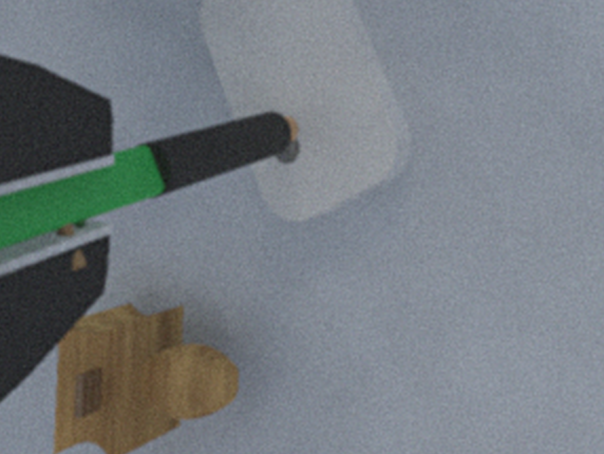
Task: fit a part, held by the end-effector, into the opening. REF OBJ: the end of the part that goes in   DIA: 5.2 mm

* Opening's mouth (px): (286, 148)
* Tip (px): (287, 128)
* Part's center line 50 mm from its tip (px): (113, 181)
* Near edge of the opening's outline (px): (299, 148)
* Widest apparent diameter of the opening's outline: 31 px
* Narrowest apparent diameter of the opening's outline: 27 px
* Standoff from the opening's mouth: 0.8 mm
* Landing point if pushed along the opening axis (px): (289, 128)
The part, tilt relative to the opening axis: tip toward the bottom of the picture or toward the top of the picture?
Up
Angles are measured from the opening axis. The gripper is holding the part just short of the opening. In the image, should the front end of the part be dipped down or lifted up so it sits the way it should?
down
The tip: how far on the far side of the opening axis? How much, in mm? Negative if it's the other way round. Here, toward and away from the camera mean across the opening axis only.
-0.7
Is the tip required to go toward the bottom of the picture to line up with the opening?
Yes
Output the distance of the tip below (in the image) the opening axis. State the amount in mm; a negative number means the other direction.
-3.8
